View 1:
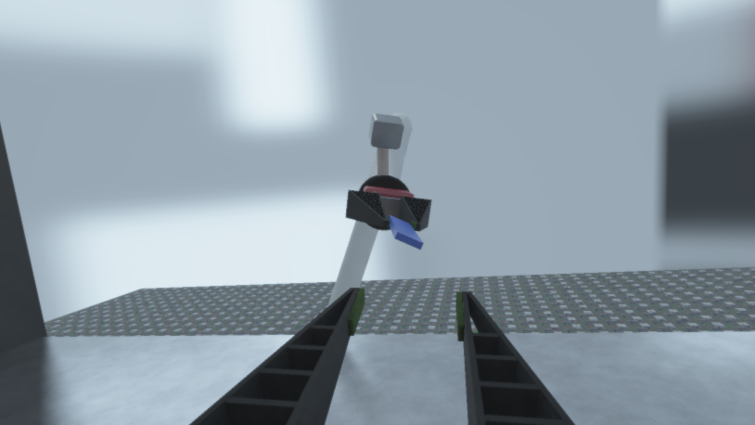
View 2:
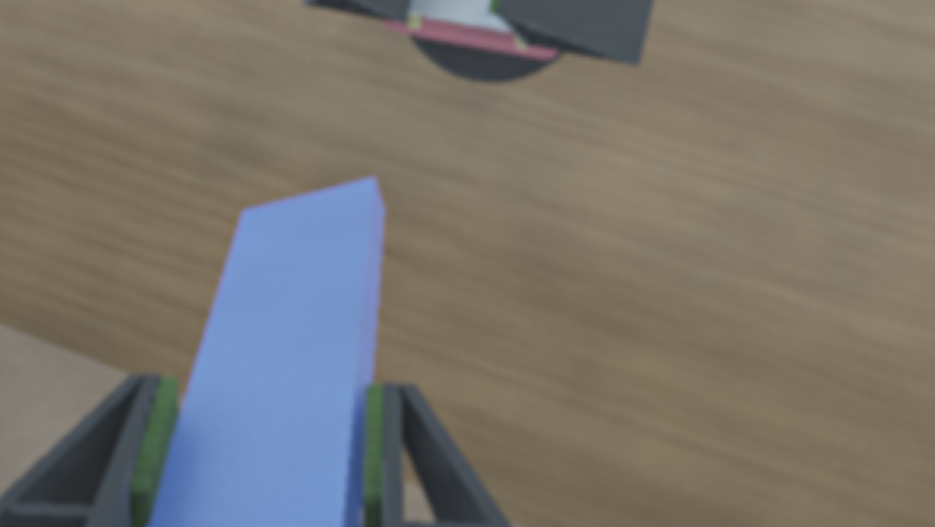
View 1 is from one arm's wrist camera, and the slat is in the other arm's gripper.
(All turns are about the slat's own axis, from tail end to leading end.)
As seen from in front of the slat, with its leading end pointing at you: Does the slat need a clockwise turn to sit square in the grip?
No
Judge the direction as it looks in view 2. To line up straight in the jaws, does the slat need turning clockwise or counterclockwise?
Clockwise
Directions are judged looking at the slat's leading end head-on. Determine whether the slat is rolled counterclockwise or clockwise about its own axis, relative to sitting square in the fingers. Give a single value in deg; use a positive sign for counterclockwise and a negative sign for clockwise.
-17
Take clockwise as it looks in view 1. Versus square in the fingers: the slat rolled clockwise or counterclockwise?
Clockwise
